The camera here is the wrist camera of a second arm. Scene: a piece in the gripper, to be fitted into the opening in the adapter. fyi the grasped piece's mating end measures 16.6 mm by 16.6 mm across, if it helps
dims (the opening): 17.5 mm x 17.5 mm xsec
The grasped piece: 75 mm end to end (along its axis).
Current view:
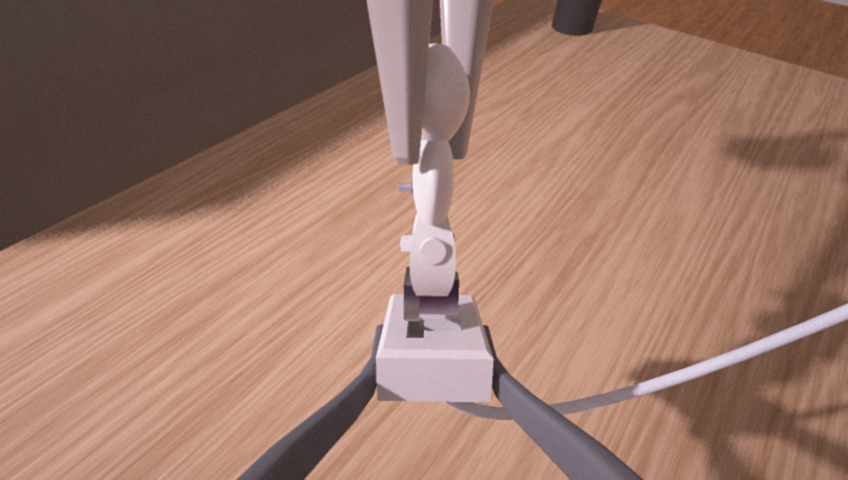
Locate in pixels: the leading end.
(431, 309)
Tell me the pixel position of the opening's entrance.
(434, 324)
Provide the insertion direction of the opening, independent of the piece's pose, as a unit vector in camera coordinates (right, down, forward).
[-0.01, 0.97, 0.26]
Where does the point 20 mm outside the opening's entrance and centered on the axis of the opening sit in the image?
(435, 266)
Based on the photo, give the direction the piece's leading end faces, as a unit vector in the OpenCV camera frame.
[-0.01, 0.96, 0.26]
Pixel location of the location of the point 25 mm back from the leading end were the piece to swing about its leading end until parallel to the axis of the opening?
(432, 233)
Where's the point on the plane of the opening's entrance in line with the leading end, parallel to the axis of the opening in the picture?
(430, 327)
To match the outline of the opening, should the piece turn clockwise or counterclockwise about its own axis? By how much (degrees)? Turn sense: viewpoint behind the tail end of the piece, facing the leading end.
0 deg
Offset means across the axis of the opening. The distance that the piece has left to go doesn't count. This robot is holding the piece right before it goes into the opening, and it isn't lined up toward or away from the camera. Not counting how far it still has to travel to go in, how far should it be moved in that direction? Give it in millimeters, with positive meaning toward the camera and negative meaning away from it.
-2.1 mm
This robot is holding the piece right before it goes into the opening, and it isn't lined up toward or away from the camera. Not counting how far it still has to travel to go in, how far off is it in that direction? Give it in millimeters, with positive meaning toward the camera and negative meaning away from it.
+2.1 mm
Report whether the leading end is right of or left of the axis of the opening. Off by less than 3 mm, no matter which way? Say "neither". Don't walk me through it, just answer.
neither
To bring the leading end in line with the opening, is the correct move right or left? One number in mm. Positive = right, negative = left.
1.1
